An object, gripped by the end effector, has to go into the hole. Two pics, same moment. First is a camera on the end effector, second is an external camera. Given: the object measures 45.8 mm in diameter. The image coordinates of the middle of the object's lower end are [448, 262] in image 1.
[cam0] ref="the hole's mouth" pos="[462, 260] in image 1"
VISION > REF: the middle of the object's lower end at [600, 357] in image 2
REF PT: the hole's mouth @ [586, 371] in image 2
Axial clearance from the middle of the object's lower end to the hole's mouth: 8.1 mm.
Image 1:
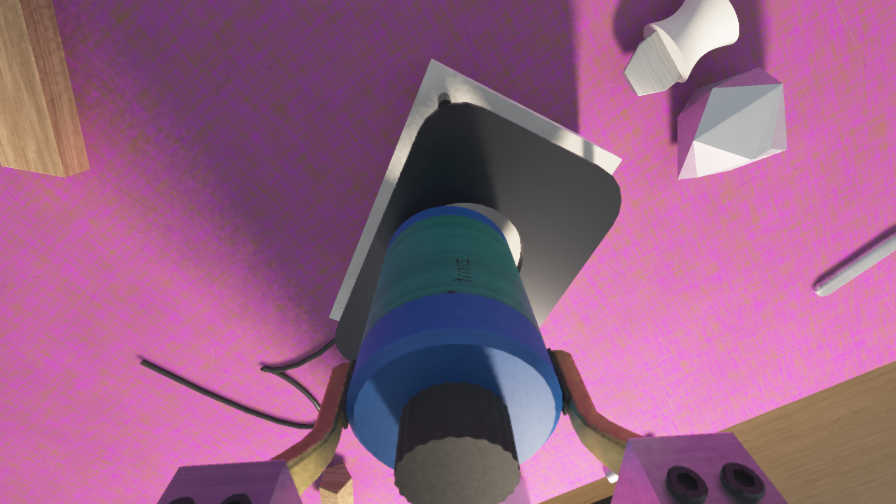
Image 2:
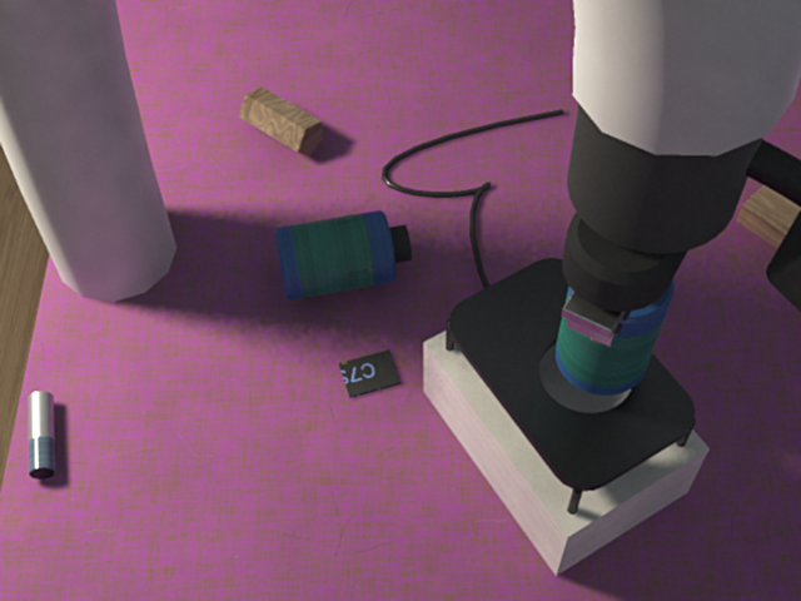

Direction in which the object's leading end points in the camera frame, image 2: [0.00, 0.57, 0.83]
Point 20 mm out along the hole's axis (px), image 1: [466, 287]
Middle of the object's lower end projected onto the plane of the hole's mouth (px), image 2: [598, 365]
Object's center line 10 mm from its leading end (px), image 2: [603, 347]
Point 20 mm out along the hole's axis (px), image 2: [591, 350]
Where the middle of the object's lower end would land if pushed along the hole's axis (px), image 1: [447, 252]
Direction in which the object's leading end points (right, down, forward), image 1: [-0.02, -0.46, 0.89]
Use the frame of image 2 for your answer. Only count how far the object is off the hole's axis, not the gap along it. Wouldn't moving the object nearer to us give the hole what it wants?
Yes
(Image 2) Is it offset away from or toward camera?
Away
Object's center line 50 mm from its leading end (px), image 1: [452, 357]
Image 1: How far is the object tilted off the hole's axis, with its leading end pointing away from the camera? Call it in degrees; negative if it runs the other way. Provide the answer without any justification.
1
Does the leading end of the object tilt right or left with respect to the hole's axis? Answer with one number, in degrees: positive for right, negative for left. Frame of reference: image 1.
0
